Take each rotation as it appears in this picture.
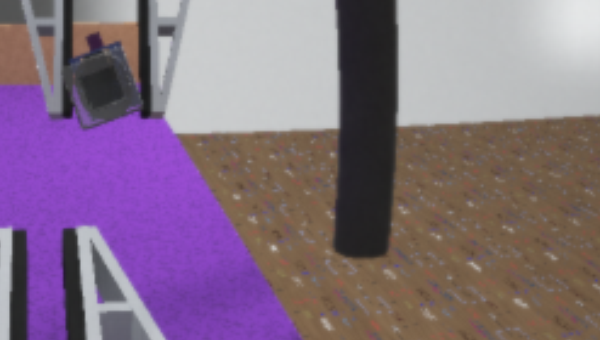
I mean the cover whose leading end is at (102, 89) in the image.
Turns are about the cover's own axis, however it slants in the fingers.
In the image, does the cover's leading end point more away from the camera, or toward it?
Toward
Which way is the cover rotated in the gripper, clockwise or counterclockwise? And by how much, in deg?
Counterclockwise, 20°
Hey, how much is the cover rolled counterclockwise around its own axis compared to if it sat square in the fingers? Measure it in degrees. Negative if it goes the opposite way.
20
